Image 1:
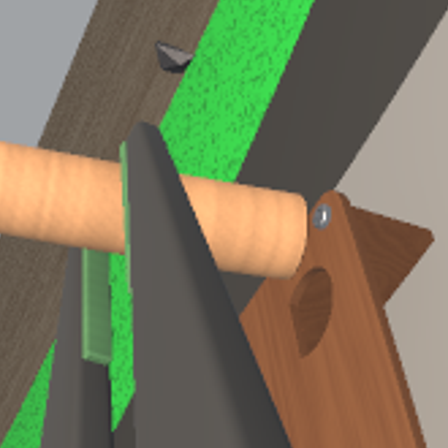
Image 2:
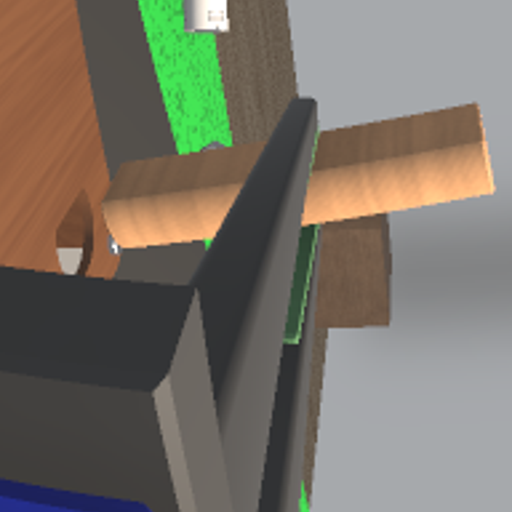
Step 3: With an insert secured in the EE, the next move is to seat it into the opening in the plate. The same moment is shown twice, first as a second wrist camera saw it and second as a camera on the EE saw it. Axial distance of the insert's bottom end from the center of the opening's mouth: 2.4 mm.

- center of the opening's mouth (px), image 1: (307, 312)
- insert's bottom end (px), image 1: (292, 237)
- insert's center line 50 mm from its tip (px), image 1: (31, 193)
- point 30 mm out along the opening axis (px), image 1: (155, 272)
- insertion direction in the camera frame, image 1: [0.93, 0.31, 0.18]
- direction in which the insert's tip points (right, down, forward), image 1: [0.98, 0.19, 0.10]
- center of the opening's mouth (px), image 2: (75, 232)
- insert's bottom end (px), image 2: (118, 203)
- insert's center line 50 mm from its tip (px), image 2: (385, 163)
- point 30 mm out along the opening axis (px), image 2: (248, 236)
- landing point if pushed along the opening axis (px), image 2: (106, 203)
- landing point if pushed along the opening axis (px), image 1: (303, 240)
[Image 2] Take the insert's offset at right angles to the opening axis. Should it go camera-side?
Yes.
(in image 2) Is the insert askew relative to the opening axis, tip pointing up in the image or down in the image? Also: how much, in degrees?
down, 8°
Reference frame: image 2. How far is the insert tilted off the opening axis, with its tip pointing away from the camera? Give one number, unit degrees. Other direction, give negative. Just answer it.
5
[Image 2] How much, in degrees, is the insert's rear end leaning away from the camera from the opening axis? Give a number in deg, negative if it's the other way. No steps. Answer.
-5
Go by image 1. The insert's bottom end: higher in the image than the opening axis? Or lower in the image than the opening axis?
higher
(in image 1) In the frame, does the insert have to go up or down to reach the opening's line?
It has to go down in the frame.
